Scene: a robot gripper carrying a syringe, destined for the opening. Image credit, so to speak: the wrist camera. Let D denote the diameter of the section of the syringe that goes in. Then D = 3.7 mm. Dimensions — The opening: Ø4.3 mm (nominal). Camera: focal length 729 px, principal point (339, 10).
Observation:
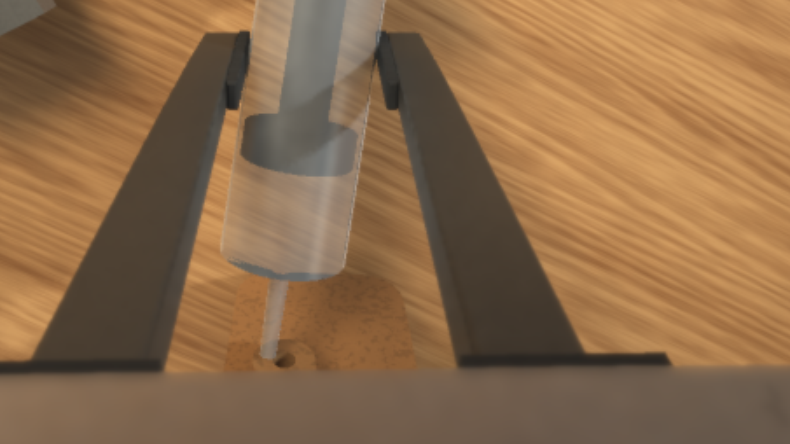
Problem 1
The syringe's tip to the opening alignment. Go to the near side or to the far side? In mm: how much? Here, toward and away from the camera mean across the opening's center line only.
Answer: 0 mm

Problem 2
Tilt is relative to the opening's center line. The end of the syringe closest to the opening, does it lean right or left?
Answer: It leans left.

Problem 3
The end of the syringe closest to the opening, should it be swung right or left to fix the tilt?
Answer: It should be swung right.

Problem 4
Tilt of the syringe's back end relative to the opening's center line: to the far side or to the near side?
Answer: Far side

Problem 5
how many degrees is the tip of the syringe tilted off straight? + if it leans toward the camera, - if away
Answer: +10°
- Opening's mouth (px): (284, 359)
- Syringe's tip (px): (267, 354)
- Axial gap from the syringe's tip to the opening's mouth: 1 mm
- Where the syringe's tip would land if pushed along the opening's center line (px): (267, 358)
